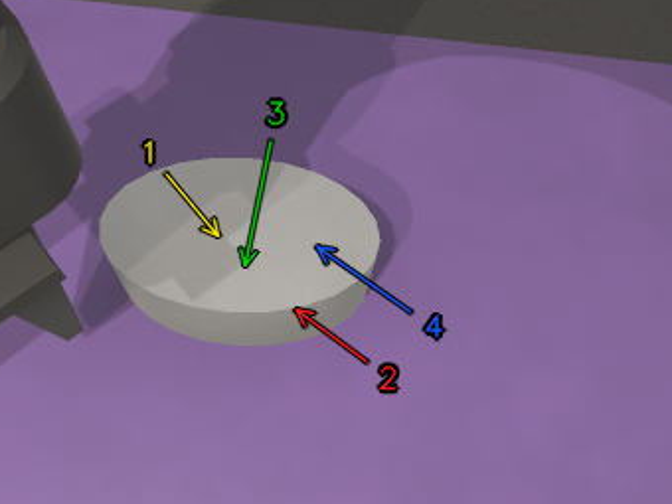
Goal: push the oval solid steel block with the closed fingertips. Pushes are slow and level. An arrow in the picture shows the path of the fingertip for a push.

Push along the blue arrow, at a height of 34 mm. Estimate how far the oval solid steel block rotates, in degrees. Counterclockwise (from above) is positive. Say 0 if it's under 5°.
8
